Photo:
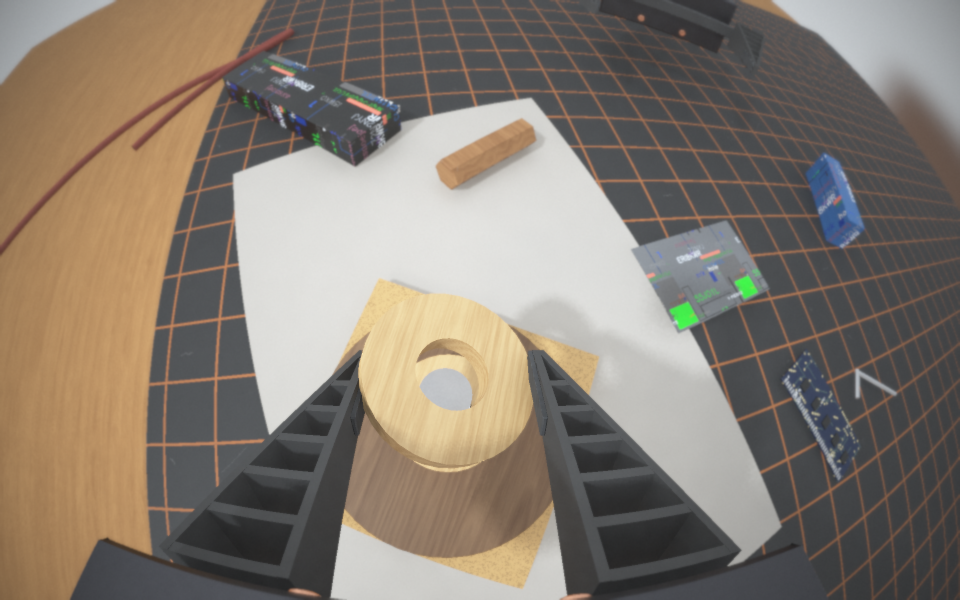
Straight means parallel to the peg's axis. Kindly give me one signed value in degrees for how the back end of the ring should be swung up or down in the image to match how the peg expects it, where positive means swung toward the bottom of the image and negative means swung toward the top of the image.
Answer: +8°
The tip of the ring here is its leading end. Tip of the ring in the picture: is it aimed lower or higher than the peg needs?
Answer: lower
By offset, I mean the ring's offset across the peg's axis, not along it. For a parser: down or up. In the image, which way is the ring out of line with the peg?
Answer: up
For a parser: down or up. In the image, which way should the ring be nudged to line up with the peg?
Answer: down
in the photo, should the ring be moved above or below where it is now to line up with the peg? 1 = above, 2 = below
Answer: 2
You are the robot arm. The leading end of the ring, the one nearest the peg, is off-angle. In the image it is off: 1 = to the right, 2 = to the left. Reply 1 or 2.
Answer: 2
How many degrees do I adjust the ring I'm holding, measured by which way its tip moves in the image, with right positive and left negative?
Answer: 19°
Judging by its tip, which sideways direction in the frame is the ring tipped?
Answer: Left
